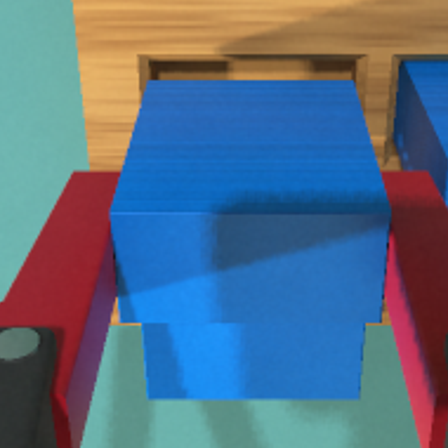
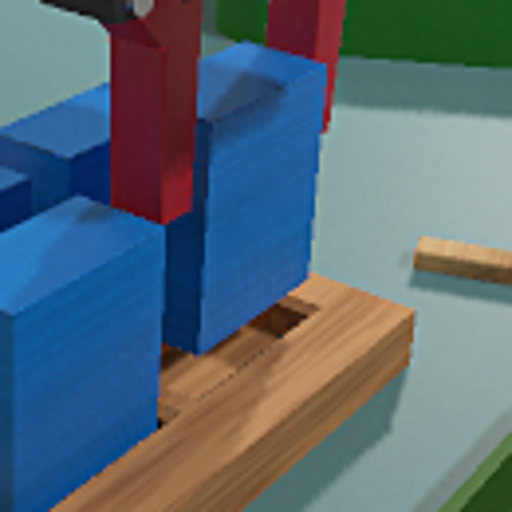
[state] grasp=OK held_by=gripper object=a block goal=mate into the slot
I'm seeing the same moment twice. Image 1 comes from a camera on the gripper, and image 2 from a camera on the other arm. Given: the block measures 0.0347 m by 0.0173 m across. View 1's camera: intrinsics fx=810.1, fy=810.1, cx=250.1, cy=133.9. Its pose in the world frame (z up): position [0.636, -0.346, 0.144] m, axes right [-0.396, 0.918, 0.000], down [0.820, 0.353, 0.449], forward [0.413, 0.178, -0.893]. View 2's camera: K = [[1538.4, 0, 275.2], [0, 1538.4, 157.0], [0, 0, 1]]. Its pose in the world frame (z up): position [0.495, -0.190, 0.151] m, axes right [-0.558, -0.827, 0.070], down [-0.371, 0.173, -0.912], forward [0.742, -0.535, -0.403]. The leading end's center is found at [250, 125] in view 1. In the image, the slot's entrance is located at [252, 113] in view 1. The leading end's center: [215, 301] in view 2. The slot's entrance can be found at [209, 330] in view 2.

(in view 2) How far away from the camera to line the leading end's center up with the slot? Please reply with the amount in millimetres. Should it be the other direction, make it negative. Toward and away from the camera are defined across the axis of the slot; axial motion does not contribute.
0
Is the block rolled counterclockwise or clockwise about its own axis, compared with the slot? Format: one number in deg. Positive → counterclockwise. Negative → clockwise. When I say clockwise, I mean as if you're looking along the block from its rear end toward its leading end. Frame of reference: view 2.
0.0
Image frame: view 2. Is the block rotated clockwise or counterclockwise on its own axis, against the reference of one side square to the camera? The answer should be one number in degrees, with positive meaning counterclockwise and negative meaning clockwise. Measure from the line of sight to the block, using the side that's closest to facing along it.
-33.0
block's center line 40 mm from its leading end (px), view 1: [250, 261]
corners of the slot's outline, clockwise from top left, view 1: [147, 63], [358, 63], [352, 161], [153, 161]
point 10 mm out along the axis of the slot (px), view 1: [253, 139]
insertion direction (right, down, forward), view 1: [0.00, -0.45, 0.89]
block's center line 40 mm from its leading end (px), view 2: [228, 90]
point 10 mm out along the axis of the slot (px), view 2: [212, 280]
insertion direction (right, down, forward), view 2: [-0.07, 0.91, 0.40]
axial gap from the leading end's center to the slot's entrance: 6 mm
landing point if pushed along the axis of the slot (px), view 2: [213, 330]
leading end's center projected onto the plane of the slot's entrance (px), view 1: [250, 111]
